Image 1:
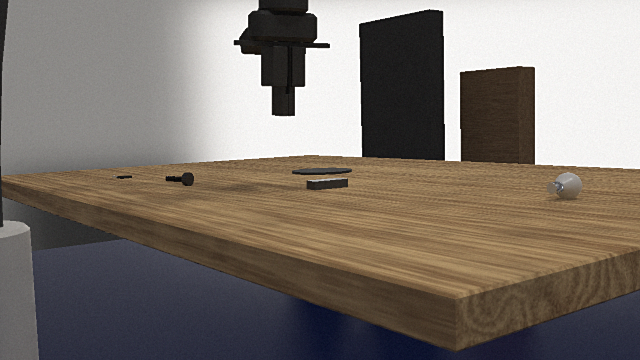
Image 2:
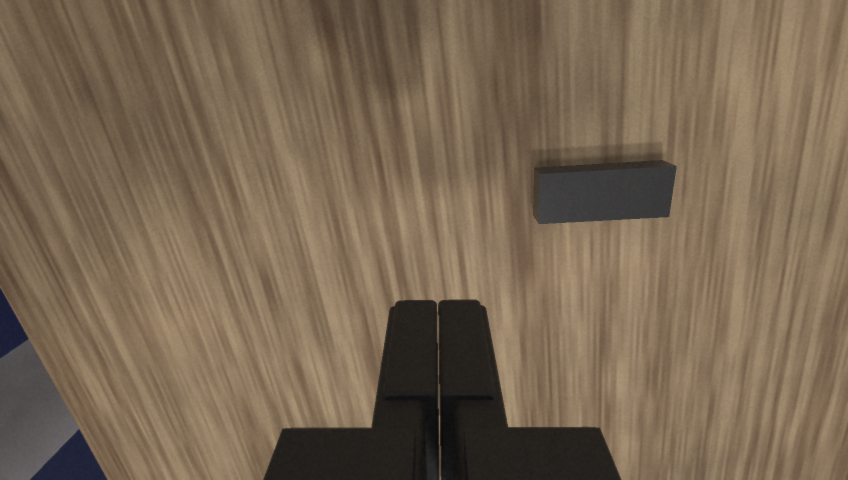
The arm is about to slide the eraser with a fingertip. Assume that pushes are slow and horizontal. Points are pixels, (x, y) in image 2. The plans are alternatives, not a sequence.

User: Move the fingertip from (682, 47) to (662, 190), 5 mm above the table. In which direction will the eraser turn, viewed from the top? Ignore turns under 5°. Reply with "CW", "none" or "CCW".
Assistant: CW

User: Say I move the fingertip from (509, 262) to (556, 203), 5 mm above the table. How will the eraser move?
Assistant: It slides, and turns clockwise by about 35° (seen from above).

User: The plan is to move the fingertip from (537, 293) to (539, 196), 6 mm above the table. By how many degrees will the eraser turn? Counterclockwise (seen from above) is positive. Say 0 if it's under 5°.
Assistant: -39

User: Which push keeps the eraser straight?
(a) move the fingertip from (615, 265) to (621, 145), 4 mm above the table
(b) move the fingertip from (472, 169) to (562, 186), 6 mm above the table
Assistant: (b)
